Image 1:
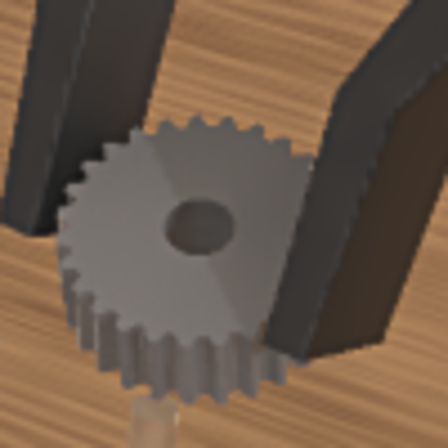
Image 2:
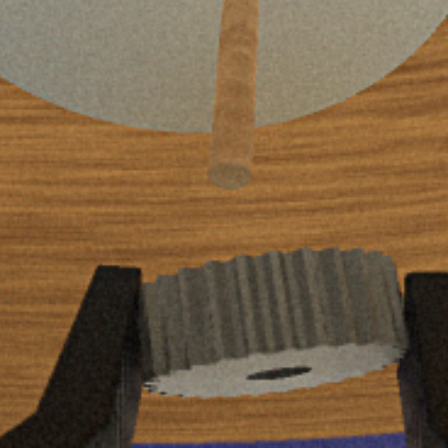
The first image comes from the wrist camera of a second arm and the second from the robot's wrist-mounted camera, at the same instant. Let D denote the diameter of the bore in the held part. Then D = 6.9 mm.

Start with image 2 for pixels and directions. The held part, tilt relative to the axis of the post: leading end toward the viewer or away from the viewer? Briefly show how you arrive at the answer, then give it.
If it were straight, the held part would be seen about 54° from end-on
It's seen about 76° from end-on
Its rear end leans 76 - 54 = 22° away from the viewer, so its leading end points toward the viewer
Answer: Toward

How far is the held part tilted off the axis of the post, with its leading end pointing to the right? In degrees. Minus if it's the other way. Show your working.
Leading end at [265, 284]
10 mm back along its center line: [278, 371]
If it were straight, that would be at [262, 359]
The difference has a component of 17.2 px to the right
At about 9.87 px/mm, that's 17.2 / 9.87 = 1.7 mm
Its rear end leans asin(1.7 / 10) = 10° that way, so its leading end points to the left
Answer: -10

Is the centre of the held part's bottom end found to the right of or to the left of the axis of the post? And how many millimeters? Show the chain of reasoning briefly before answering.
Leading end at [265, 284], post at [229, 176]
Gap along the axis ≈ 16.4 mm
Pushed straight on, it lands at [268, 176]
Its miss has a component of 38.3 px to the right
Scale that way ≈ 8.58 px/mm
Offset = 38.3 / 8.58 = 4.5 mm
Answer: Right, 4.5 mm
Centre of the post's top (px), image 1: [154, 407]
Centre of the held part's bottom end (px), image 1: [201, 288]
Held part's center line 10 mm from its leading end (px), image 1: [199, 229]
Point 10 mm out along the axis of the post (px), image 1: [161, 326]
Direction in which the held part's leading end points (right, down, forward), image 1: [0.12, 0.57, 0.81]
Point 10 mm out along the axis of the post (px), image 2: [225, 240]
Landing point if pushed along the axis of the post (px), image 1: [189, 423]
